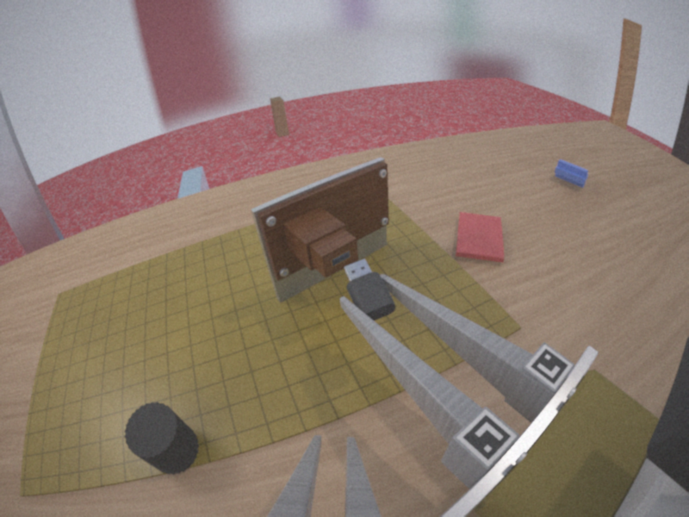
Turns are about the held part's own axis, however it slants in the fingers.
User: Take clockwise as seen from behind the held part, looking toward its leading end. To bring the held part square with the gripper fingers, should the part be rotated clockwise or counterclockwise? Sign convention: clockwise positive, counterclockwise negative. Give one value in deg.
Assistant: +10
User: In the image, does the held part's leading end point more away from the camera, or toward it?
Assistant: Away
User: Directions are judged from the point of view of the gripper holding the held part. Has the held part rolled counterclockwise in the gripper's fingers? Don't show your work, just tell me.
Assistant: Yes
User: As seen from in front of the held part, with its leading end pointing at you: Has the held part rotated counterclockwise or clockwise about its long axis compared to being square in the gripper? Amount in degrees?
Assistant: 10° clockwise
